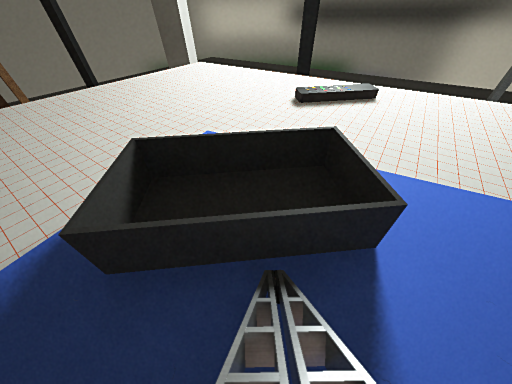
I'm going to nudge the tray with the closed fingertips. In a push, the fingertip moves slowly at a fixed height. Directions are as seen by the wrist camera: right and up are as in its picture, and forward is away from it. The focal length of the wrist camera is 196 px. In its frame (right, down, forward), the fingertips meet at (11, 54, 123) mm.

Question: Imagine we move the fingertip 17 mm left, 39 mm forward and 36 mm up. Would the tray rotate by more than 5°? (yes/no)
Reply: no

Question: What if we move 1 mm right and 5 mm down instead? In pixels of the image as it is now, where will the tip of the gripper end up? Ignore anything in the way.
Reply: (276, 285)

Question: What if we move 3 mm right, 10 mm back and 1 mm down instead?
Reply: (279, 287)
